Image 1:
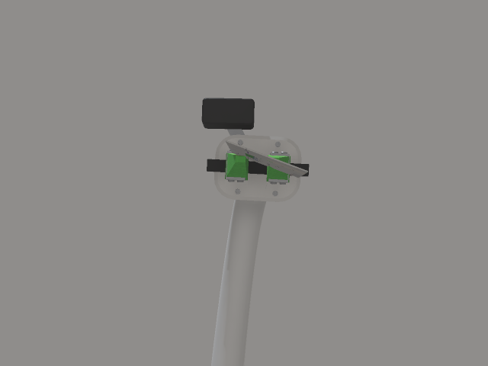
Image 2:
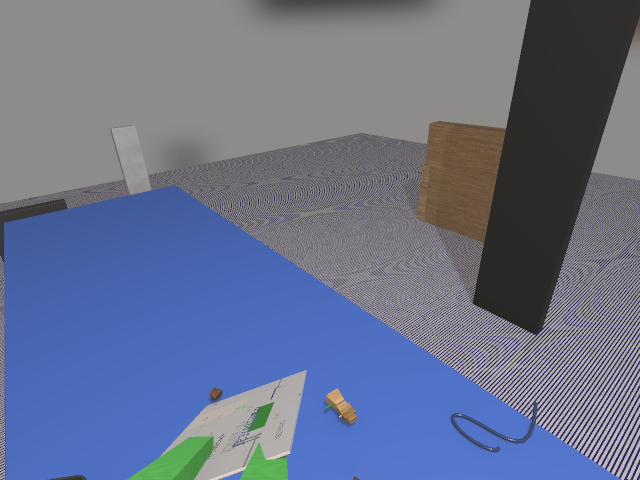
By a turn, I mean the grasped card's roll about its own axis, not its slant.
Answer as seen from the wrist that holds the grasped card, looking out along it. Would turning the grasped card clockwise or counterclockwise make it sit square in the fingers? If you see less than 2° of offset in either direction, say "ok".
clockwise
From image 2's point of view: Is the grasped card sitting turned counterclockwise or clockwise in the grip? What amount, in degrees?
18° counterclockwise
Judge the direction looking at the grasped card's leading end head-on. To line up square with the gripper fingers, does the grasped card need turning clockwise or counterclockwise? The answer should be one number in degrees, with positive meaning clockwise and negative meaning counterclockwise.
-18
